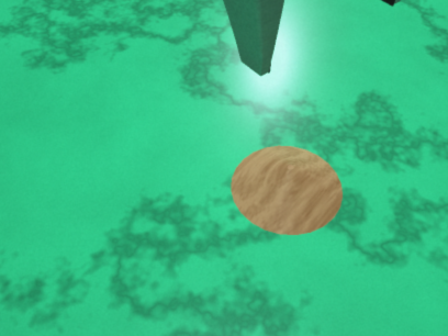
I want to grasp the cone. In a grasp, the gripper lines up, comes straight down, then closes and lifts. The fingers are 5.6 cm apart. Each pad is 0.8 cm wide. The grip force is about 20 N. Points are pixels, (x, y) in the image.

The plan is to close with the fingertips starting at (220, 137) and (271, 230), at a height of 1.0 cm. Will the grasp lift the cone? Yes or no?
No
